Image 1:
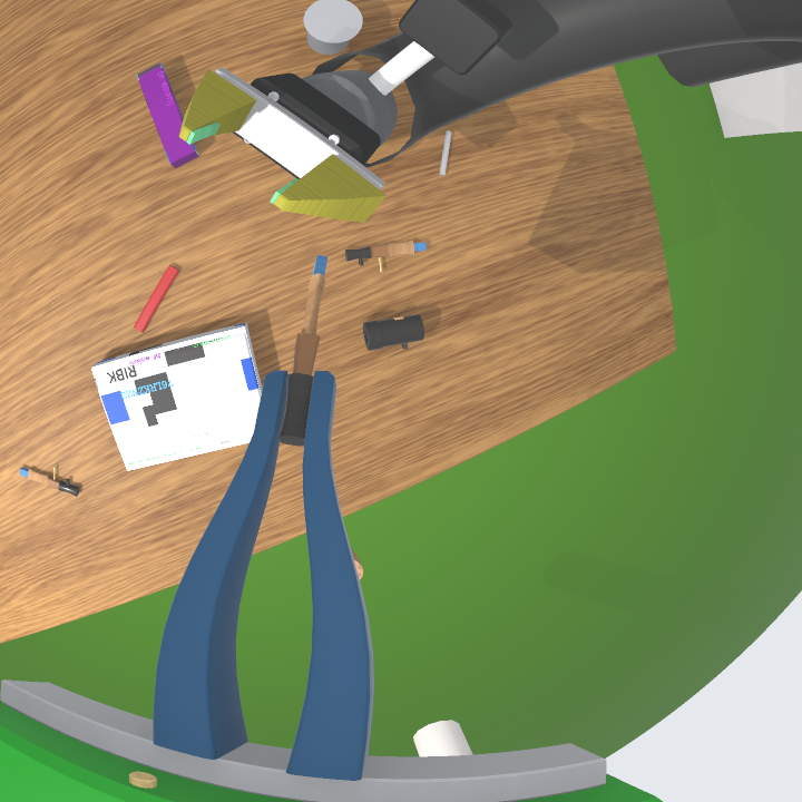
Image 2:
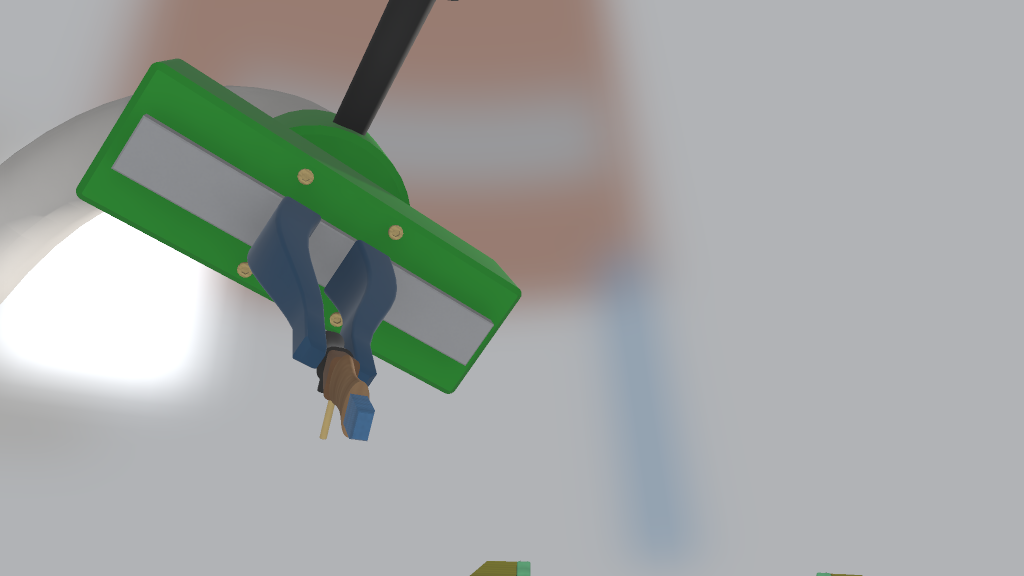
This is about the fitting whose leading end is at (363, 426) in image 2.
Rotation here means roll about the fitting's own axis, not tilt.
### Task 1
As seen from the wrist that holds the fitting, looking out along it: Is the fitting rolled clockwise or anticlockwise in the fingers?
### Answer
clockwise

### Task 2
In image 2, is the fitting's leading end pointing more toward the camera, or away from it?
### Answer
toward

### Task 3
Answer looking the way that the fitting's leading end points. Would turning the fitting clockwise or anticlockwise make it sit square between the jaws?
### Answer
anticlockwise
